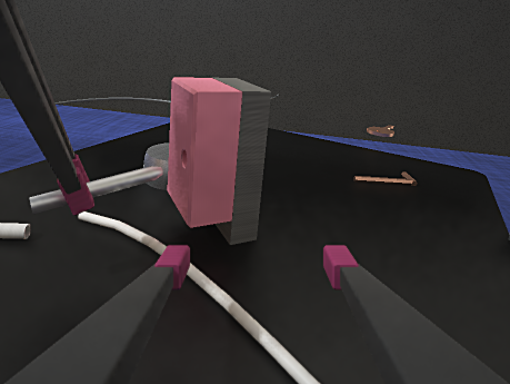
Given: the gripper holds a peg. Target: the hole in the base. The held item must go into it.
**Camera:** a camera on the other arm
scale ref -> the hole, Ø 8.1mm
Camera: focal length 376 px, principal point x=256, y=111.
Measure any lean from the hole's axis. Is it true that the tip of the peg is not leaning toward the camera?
Yes
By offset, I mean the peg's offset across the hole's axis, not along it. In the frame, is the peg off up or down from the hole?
down
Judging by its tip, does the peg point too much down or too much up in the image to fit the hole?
up
